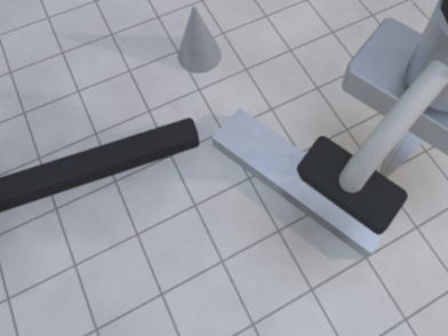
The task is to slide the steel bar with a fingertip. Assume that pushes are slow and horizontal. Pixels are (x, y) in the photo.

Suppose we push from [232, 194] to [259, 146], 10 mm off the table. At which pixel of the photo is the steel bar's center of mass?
[298, 178]

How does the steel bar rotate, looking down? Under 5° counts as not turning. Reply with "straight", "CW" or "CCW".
CW
